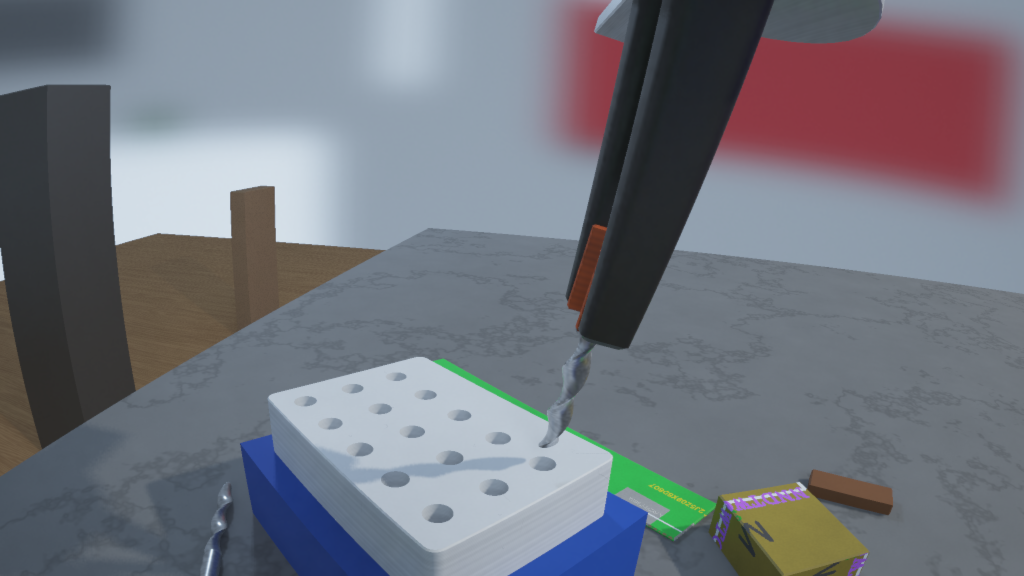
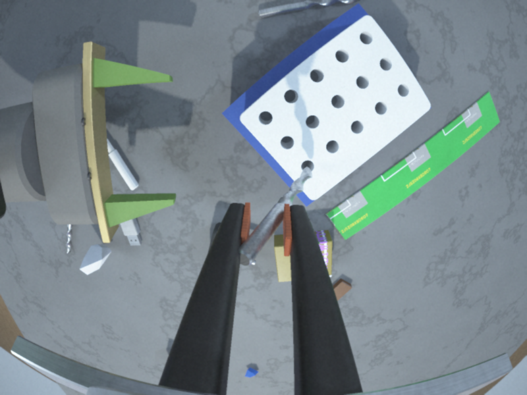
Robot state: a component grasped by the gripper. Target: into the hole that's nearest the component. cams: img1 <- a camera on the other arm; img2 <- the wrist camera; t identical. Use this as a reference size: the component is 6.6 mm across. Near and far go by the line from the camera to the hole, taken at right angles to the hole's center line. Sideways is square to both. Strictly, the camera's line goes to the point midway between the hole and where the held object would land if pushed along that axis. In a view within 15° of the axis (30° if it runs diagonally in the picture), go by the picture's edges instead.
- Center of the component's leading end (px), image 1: x=548, y=442
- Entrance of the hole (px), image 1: x=542, y=463
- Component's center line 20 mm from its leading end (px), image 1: x=566, y=395
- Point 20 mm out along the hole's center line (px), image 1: x=548, y=399
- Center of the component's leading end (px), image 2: x=309, y=172
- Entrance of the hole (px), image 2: x=307, y=166
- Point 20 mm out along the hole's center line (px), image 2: x=312, y=178
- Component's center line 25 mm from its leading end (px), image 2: x=294, y=192
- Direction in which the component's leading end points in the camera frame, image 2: [0.42, -0.45, 0.78]
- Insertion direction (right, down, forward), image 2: [0.04, -0.39, 0.92]
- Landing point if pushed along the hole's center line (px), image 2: x=307, y=168
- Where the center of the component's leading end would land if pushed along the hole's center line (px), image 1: x=546, y=463

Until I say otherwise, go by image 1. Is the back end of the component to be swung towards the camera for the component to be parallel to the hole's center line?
No

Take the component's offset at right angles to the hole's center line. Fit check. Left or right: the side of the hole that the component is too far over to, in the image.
Right

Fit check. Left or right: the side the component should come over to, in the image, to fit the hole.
Left

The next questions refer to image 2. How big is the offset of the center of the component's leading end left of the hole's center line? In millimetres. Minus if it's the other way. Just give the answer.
0.4
